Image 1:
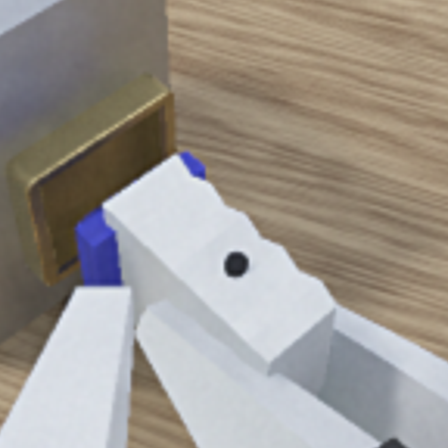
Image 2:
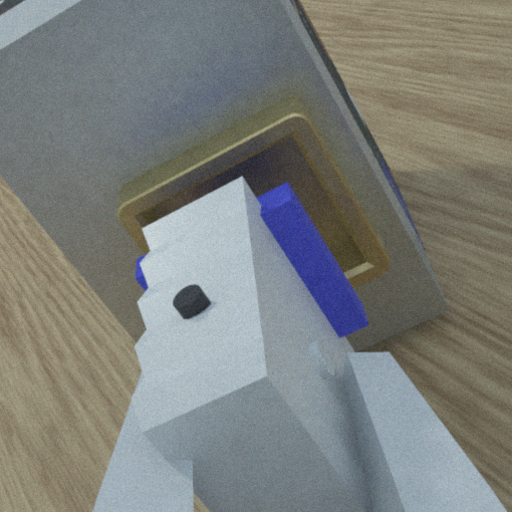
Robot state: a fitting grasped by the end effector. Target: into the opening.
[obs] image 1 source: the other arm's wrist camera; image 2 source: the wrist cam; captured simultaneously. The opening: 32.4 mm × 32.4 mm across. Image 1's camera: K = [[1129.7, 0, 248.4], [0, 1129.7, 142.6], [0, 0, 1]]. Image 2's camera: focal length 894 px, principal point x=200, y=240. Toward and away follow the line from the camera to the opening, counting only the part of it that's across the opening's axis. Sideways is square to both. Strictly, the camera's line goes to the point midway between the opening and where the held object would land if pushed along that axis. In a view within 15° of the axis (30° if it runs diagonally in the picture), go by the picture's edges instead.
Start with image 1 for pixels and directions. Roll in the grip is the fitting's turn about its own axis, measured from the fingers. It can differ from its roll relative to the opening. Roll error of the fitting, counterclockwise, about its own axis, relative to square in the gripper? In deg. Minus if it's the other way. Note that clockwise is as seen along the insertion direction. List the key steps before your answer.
Across its tip, its midline runs from x=89, y=240 to x=154, y=194
Square in the fingers, that would run from x=92, y=224 to x=151, y=209
So it's rolled about 31° counterclockwise
=> 31
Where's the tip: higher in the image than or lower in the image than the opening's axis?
lower
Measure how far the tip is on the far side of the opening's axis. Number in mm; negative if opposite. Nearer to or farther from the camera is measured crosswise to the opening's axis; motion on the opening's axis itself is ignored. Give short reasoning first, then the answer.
Image 1: tip at x=122, y=216, opening at x=109, y=192
Image 2: tip at x=250, y=267, opening at x=256, y=241
Let g be the gap along the axis, d the offset away from image 1's camera, and s the offset downward in image 1
s ≈ 2.0 mm
In image 1 it looks 5.9 mm out along the axis: 0.86 g + 0.5 d = 5.9
In image 2 it looks -1.9 mm across the axis (right is positive): 0.7 d - 0.72 s = -1.9
Solving: g = 7.2 mm, d = -0.7 mm
=> -0.7
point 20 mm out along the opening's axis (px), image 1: x=167, y=246
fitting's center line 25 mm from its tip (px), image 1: x=196, y=287
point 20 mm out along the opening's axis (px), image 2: x=265, y=302
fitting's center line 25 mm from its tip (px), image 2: x=260, y=353
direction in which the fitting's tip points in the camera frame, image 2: [-0.02, -0.54, 0.84]
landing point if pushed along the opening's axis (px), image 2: x=247, y=247
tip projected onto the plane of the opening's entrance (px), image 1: x=102, y=197
